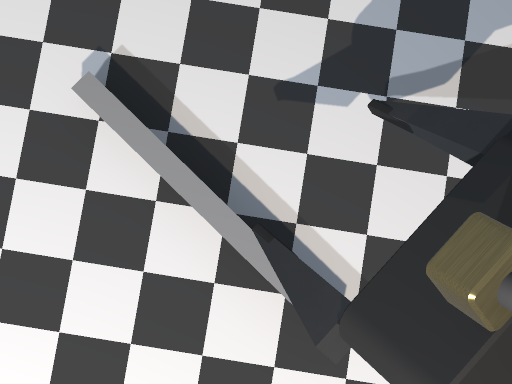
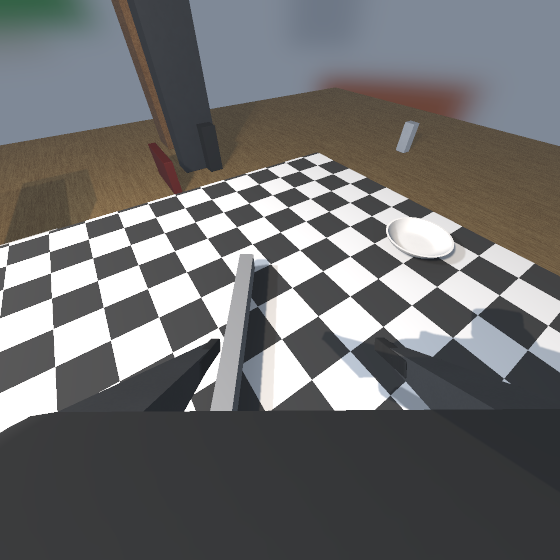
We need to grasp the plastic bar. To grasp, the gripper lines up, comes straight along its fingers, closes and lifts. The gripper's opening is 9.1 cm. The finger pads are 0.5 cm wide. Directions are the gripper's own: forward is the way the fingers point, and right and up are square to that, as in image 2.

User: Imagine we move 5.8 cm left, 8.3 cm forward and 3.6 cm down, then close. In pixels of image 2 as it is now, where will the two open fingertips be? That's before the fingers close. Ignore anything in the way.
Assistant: (182, 351) and (278, 351)

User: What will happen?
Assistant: It's held firmly, and lifts cleanly.
